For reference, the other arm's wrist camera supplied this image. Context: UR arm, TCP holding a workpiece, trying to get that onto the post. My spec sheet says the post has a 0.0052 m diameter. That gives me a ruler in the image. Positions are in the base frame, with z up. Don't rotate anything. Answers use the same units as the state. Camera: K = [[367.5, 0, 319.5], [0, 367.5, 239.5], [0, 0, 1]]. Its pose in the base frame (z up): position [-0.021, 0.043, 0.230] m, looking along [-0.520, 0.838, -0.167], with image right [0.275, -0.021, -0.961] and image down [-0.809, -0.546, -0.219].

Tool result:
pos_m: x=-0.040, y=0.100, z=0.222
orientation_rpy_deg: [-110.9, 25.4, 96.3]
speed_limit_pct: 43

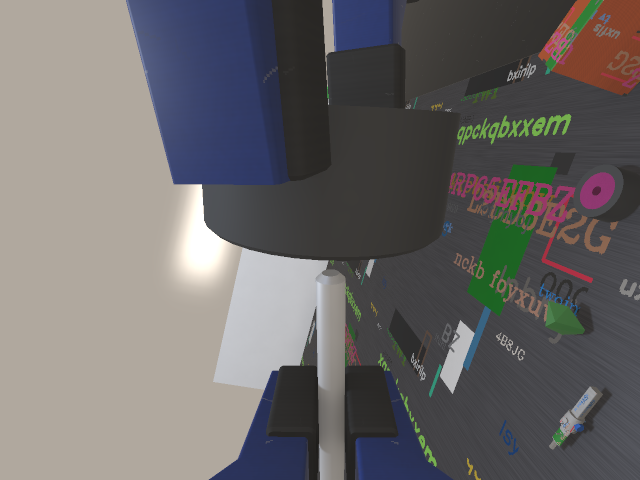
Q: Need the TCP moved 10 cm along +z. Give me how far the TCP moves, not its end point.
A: x=0.000, y=0.000, z=0.100

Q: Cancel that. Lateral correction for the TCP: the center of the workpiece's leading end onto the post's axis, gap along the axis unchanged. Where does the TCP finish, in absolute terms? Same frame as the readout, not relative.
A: x=-0.039, y=0.098, z=0.221
